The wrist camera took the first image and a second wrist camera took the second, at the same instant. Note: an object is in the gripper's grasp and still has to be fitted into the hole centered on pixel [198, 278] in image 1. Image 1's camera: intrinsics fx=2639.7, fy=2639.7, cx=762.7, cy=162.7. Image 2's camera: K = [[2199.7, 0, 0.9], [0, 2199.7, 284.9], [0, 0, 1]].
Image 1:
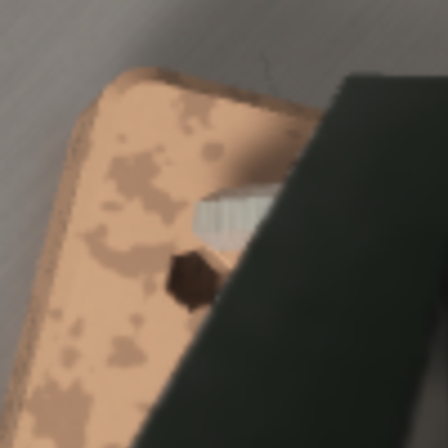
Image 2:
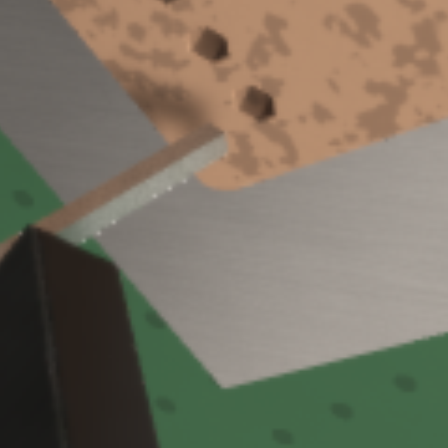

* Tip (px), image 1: [215, 220]
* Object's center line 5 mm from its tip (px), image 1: [256, 217]
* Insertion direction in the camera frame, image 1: [-0.35, 0.09, 0.93]
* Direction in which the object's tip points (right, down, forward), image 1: [-0.66, 0.05, 0.75]
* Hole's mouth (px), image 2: [253, 104]
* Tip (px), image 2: [213, 140]
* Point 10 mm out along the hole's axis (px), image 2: [213, 173]
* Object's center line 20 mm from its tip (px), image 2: [78, 221]
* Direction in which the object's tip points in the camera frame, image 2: [0.66, -0.40, 0.64]
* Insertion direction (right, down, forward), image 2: [0.43, -0.68, 0.59]
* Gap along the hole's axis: 3 mm
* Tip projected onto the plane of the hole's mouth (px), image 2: [227, 117]
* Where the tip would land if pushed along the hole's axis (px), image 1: [207, 223]

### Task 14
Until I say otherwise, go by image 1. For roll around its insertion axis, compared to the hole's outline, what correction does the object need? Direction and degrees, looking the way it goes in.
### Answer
Clockwise 11°

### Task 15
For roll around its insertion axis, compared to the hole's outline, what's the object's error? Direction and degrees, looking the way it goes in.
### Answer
Counterclockwise 11°

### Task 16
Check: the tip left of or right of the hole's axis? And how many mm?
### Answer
0 mm

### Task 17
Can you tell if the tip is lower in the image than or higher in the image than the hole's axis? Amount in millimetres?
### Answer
Higher, 4 mm

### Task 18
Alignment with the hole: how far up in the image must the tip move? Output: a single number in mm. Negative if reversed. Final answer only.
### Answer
-4

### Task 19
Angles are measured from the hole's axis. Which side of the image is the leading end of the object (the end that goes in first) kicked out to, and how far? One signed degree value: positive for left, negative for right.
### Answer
21°

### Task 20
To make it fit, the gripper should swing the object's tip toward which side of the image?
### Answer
Right

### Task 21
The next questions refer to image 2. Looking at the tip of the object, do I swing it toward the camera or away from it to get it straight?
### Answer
Toward

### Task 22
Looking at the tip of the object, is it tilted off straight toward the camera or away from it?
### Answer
Away
